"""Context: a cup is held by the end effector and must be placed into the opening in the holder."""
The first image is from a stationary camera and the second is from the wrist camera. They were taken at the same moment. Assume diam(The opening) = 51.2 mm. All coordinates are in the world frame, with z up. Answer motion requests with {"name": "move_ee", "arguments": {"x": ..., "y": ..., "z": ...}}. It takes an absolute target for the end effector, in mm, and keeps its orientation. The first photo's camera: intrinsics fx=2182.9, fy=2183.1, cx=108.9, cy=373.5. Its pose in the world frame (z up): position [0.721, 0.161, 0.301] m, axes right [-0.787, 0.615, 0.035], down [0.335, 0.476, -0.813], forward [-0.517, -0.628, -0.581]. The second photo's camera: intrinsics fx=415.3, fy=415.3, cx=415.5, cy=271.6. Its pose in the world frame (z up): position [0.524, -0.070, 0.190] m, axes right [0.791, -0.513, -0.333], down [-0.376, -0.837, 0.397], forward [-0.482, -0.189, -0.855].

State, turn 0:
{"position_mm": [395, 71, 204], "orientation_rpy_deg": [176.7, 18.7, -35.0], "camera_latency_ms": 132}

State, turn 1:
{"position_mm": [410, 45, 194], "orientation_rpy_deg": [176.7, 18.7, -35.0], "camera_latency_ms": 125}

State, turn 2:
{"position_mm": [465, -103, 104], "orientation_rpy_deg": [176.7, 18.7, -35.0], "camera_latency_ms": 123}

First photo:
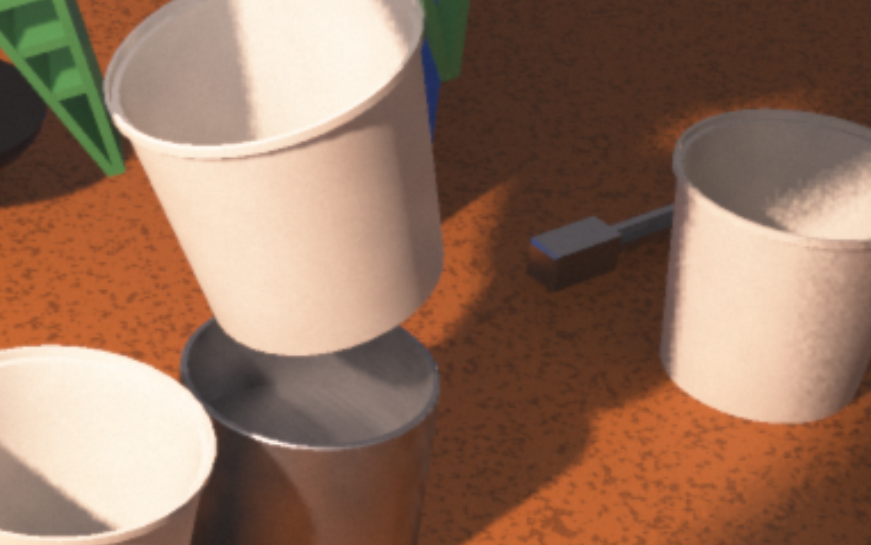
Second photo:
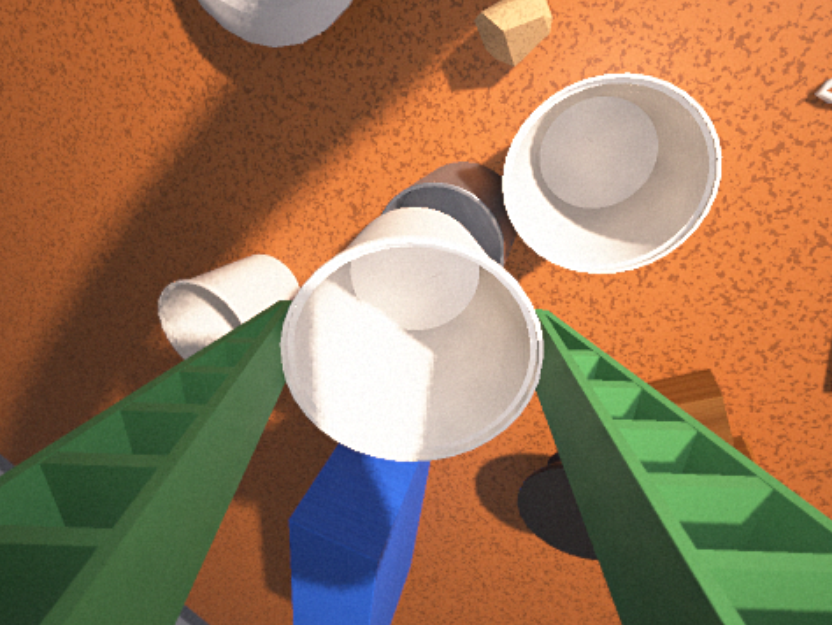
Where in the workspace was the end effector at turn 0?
[395, 71, 204]
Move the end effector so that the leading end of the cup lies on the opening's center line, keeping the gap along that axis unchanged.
{"name": "move_ee", "arguments": {"x": 466, "y": -103, "z": 104}}
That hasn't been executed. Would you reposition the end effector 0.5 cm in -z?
{"name": "move_ee", "arguments": {"x": 465, "y": -103, "z": 99}}
